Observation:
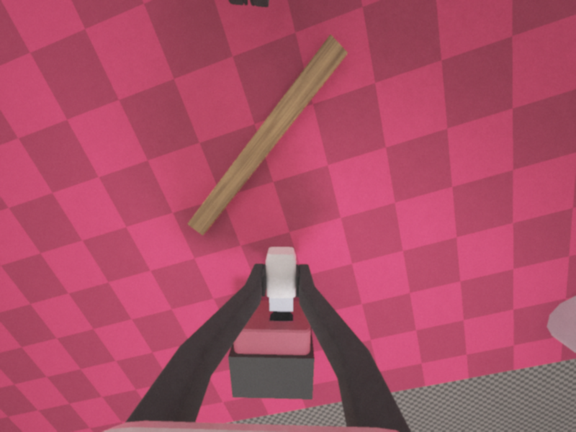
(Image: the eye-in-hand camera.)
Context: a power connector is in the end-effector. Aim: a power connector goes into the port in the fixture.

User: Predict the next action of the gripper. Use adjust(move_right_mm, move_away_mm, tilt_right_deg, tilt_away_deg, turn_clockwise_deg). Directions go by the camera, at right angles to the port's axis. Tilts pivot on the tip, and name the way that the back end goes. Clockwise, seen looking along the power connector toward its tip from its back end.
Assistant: adjust(0.0, -0.1, 0, 0, 0)
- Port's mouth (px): (281, 315)
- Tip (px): (281, 306)
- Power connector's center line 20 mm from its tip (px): (281, 283)
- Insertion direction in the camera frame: [0.00, 0.95, 0.30]
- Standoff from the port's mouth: 8.1 mm
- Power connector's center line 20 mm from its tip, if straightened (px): (281, 283)
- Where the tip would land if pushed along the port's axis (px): (281, 315)
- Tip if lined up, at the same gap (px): (281, 306)
